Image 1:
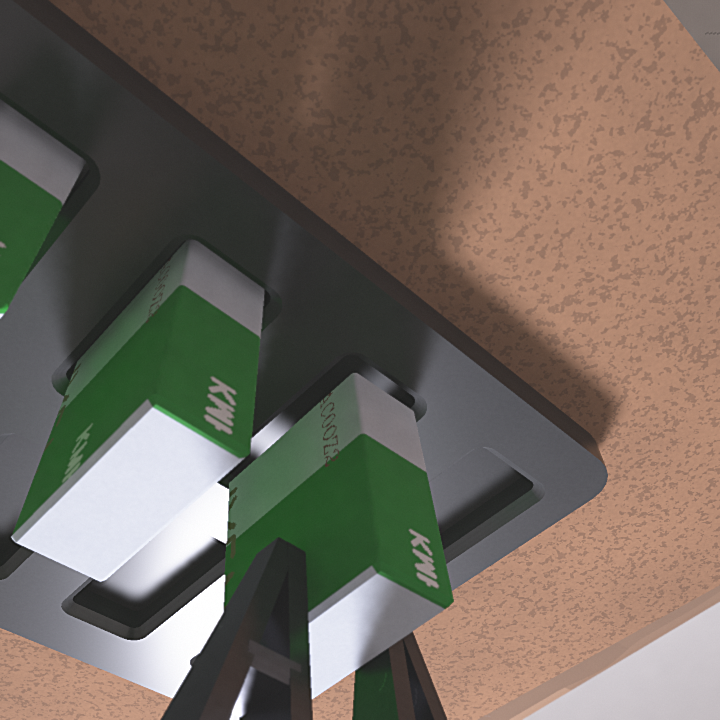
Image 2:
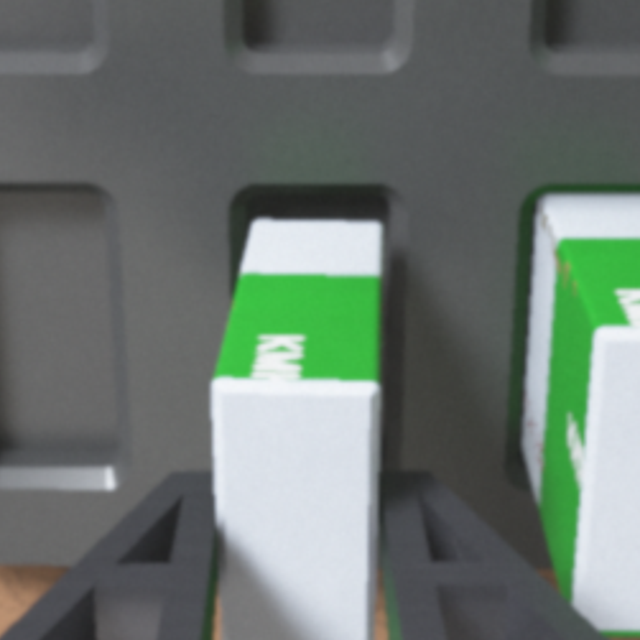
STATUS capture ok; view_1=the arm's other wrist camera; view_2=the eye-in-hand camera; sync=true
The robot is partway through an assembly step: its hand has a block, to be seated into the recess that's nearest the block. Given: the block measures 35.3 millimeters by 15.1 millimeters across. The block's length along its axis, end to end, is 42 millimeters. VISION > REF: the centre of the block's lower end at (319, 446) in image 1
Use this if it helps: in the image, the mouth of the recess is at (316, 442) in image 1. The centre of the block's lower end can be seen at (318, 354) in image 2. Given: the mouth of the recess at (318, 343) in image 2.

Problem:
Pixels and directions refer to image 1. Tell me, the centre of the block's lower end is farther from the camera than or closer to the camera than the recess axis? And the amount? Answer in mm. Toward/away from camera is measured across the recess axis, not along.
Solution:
0.5 mm closer
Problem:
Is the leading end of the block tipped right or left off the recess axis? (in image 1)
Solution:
Left
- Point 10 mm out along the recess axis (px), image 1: (316, 480)
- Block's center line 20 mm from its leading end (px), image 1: (325, 530)
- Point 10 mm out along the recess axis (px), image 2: (317, 379)
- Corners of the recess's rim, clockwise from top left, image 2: (244, 198), (391, 199), (385, 477), (250, 476)
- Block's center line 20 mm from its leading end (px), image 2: (308, 436)
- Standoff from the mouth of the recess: 1.7 mm
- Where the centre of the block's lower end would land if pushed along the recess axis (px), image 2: (318, 349)
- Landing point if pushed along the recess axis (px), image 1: (319, 440)
